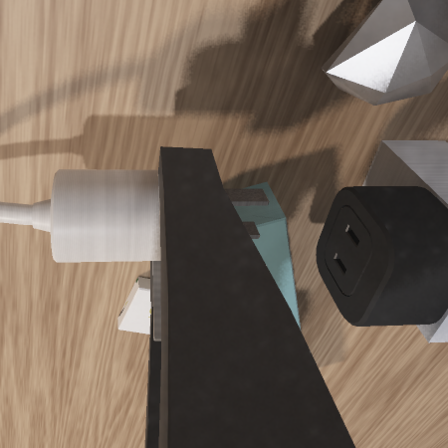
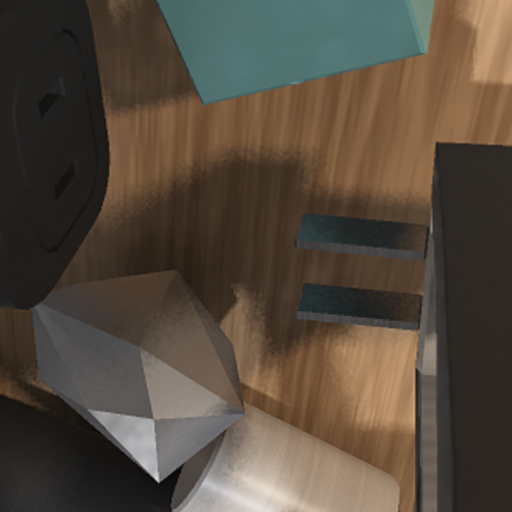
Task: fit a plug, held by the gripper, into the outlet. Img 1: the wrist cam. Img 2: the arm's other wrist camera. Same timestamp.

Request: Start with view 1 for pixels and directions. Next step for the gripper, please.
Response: Shift the plug 11.6 mm toward the bottom of the picture and 11.8 mm to the far side. Then push it straight in.
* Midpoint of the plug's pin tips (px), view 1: (261, 213)
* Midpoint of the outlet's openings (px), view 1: (346, 250)
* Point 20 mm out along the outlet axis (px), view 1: (286, 251)
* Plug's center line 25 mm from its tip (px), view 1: (178, 214)
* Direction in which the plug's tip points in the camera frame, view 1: [1.00, 0.00, 0.09]
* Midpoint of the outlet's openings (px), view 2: (60, 141)
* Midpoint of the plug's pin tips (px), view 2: (298, 266)
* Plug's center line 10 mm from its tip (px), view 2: (368, 273)
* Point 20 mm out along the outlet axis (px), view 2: (207, 155)
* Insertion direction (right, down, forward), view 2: [-0.99, -0.10, 0.05]
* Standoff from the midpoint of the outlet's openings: 32.3 mm
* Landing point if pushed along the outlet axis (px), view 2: (75, 244)
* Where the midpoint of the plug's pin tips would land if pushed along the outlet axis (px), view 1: (364, 213)
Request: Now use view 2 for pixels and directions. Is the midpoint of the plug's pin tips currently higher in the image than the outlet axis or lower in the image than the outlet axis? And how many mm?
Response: Lower, 14.0 mm
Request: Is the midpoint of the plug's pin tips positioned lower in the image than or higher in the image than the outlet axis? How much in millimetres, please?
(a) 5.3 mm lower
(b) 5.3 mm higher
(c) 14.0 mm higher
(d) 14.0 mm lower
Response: d
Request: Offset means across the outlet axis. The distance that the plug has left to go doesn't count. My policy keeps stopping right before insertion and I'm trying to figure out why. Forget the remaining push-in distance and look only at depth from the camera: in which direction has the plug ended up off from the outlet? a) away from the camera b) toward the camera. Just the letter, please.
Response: a
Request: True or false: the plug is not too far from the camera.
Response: False
